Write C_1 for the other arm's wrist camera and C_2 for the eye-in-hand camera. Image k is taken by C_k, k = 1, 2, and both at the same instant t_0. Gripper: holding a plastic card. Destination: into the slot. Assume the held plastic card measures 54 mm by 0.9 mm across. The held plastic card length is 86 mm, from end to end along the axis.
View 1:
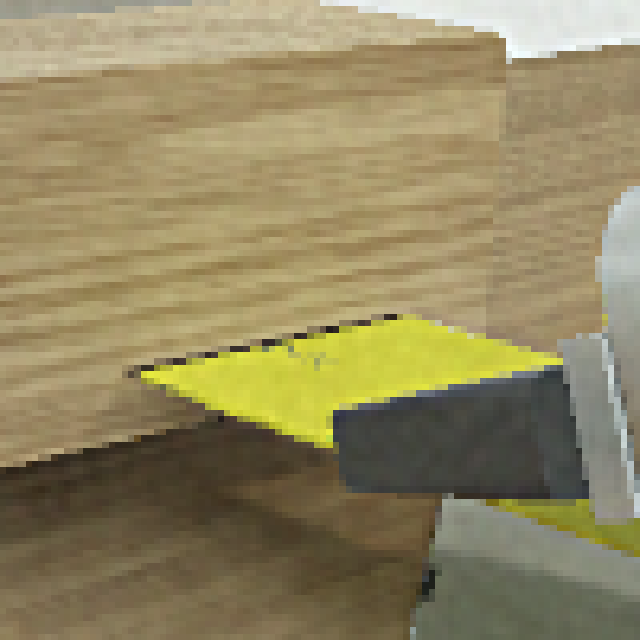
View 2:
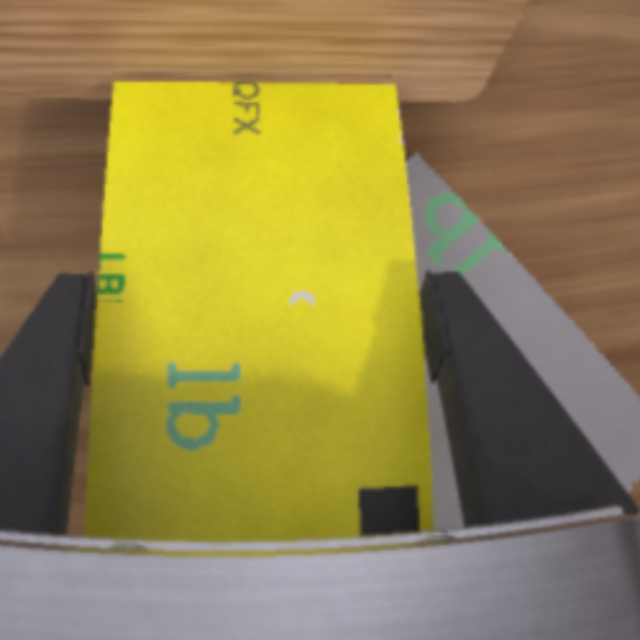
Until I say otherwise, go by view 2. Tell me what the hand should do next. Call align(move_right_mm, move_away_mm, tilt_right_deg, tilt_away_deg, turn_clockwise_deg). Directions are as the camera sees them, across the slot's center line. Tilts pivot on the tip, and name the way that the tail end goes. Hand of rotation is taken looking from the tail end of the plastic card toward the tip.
align(0.0, 0.0, 0, 0, 0)
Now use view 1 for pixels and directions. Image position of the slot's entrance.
[269, 343]
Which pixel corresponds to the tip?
[279, 346]
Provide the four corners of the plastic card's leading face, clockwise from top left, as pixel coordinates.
[143, 372], [403, 317], [403, 323], [143, 378]
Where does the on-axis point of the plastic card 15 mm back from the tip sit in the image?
[357, 371]
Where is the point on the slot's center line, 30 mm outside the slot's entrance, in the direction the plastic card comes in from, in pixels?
[430, 394]
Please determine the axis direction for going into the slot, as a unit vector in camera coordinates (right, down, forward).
[-0.63, -0.23, 0.74]
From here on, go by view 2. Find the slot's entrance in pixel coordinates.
[255, 74]
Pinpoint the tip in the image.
[255, 83]
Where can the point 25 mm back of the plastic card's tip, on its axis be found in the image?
[258, 203]
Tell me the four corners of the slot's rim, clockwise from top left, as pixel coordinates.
[119, 71], [389, 74], [388, 78], [120, 74]
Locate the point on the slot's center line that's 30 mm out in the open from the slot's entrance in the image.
[258, 219]
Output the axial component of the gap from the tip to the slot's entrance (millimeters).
2.0
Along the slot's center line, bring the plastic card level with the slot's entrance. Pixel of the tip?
[255, 74]
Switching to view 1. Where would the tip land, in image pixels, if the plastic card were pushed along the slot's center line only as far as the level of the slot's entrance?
[269, 343]
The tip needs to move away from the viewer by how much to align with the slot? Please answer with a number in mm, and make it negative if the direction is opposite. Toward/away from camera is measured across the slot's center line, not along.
0.0
